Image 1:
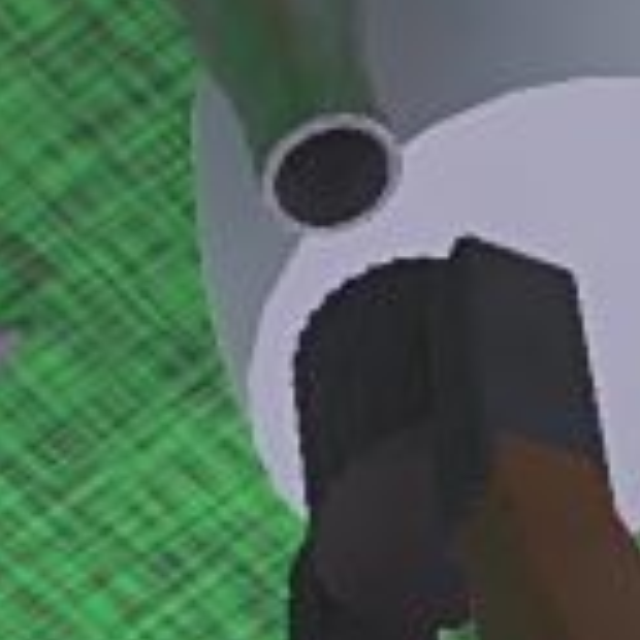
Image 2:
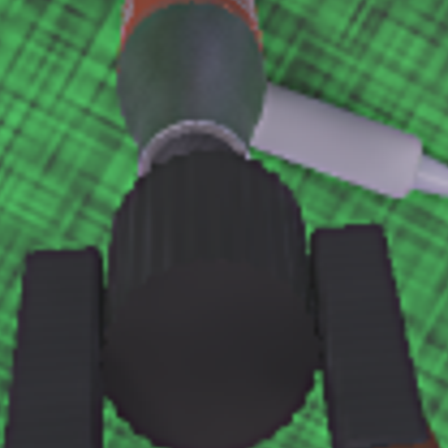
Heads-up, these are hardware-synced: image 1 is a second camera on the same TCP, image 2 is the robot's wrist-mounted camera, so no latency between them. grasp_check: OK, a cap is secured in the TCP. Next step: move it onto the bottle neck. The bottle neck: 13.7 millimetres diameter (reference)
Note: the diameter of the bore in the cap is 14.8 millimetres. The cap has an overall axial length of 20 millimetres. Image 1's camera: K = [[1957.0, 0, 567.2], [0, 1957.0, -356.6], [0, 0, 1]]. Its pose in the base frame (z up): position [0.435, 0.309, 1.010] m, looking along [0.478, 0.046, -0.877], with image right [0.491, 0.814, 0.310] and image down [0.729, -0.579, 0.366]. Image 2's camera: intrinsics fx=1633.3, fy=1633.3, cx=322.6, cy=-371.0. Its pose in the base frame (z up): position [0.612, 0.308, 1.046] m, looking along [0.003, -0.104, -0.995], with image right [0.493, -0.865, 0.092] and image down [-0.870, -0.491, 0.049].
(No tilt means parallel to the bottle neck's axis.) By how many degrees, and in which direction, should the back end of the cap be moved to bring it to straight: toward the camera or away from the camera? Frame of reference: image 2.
7°, toward the camera
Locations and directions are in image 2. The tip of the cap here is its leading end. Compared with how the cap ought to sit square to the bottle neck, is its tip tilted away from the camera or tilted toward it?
Toward it
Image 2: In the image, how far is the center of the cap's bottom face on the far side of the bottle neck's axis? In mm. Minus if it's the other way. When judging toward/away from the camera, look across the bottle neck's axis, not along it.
-2.6
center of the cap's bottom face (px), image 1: (410, 356)
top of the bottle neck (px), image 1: (332, 177)
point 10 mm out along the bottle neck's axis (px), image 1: (355, 244)
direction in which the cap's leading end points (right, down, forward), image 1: [-0.20, -0.31, 0.93]
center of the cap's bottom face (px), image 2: (207, 239)
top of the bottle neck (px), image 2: (195, 179)
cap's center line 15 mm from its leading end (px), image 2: (210, 326)
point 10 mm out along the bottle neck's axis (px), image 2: (196, 214)
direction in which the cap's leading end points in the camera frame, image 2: [-0.08, -0.18, 0.98]
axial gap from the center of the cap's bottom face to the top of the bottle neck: 22.8 mm
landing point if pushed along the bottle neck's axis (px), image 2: (203, 156)
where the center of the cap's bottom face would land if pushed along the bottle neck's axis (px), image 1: (352, 192)
